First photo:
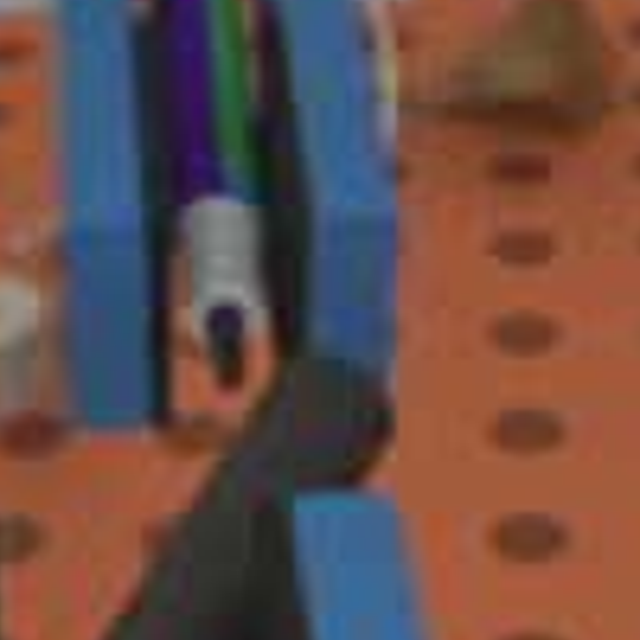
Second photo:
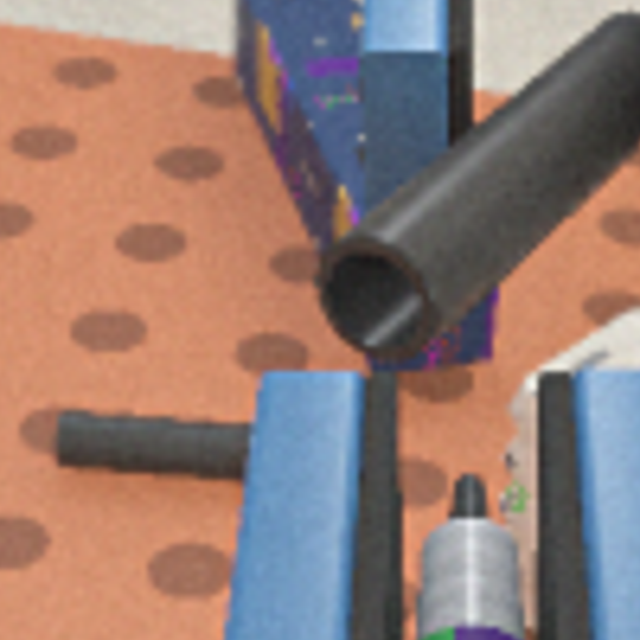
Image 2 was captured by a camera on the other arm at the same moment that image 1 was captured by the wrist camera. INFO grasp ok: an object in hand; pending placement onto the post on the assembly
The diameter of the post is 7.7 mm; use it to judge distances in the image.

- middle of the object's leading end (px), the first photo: (333, 403)
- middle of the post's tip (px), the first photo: (231, 381)
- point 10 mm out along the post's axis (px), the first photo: (239, 460)
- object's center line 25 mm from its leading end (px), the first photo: (203, 618)
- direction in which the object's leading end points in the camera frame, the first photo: [0.41, -0.65, 0.64]
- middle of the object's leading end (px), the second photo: (373, 300)
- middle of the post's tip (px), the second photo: (469, 486)
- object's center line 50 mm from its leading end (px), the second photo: (635, 68)
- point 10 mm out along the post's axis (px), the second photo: (468, 411)
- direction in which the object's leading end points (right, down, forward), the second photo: [-0.44, 0.49, -0.75]
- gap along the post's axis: 12.9 mm
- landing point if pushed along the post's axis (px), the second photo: (368, 392)
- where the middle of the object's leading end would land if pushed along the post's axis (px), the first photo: (318, 302)
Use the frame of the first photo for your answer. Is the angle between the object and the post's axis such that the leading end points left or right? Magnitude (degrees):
right, 27 deg
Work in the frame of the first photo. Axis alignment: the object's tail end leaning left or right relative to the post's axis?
left
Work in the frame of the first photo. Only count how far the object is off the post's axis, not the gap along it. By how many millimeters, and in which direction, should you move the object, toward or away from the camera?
7.3 mm away from the camera
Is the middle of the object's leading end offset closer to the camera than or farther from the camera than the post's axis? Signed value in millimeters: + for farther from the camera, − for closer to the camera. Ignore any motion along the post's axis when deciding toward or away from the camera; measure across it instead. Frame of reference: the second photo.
-7.8
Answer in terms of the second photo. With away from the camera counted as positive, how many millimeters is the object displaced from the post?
-7.8 mm
